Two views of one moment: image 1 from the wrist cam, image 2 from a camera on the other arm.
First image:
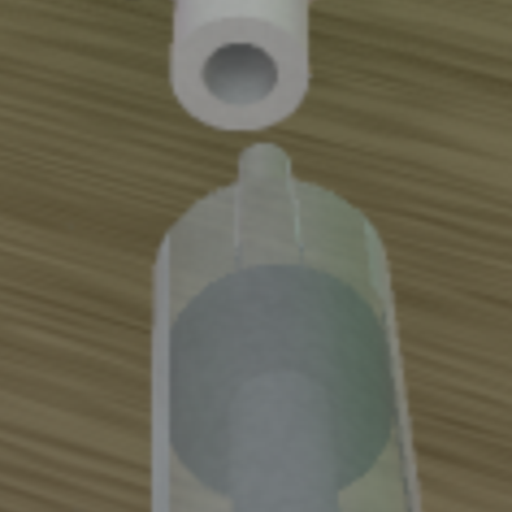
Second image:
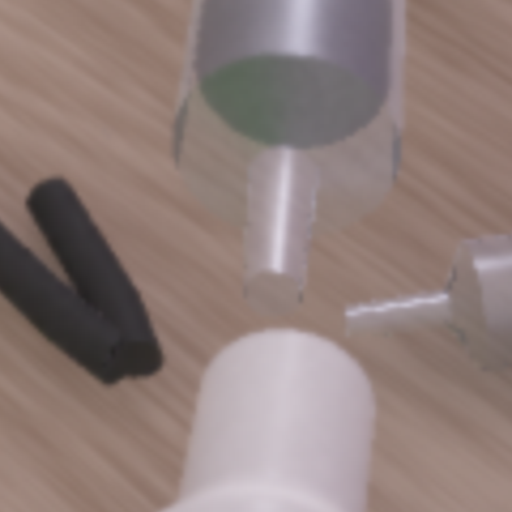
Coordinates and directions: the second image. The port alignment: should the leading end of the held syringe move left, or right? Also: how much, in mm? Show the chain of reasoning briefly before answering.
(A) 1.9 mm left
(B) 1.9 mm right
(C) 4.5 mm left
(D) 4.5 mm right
Tip at (272, 294), port at (286, 404)
Gap along the axis ≈ 11.8 mm
Pushed straight in, it lands at (254, 402)
Its miss has a component of 31.9 px left
Scale that way ≈ 16.58 px/mm
Offset = 31.9 / 16.58 = 1.9 mm
So: B
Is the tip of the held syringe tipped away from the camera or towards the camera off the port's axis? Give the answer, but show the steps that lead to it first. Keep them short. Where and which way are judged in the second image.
Tip at (272, 294)
30 mm back along its center line: (296, 31)
If it were straight, that would be at (310, 70)
The difference has a component of 38.3 px towards the camera
At about 11.83 px/mm, that's 38.3 / 11.83 = 3.2 mm
Its back end leans asin(3.2 / 30) = 6° that way, so its tip points away from the camera
So: away
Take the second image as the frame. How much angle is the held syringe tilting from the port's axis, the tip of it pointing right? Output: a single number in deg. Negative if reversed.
3
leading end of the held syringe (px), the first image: (264, 166)
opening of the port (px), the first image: (239, 74)
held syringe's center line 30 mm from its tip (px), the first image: (279, 403)
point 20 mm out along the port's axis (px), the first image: (235, 234)
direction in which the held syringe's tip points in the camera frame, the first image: [-0.03, -0.41, 0.91]
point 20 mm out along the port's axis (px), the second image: (313, 227)
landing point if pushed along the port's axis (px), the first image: (265, 75)
